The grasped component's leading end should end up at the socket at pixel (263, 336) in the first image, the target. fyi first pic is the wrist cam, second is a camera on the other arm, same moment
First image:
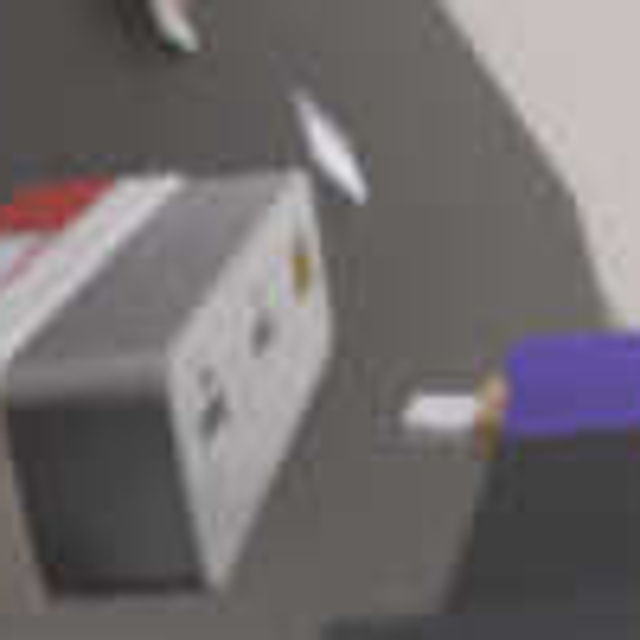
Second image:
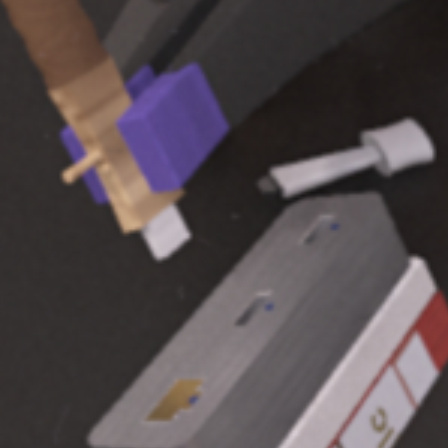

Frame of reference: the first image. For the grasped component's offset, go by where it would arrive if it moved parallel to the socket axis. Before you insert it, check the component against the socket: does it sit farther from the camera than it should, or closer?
Farther

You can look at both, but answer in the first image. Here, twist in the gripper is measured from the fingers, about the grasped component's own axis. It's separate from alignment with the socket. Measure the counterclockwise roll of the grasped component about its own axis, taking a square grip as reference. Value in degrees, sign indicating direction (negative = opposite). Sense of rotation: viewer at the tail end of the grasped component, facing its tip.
-7

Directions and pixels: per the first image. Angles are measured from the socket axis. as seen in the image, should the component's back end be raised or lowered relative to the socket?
it should be raised.

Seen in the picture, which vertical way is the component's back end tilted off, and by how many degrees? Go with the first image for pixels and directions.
Down, 8°
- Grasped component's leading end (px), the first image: (410, 417)
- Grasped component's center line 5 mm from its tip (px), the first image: (452, 419)
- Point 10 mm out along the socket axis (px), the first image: (345, 328)
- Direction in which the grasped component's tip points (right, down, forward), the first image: [-0.99, -0.04, 0.10]
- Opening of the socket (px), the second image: (250, 308)
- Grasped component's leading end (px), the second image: (173, 247)
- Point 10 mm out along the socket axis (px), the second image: (230, 268)
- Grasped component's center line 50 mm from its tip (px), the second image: (57, 32)
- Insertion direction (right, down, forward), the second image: [0.40, 0.85, 0.33]
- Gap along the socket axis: 1.61 cm
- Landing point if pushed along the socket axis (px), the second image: (206, 310)
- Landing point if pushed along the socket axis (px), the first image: (280, 429)

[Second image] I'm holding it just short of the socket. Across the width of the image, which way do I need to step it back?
To the right.

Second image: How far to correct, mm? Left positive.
-8.2 mm
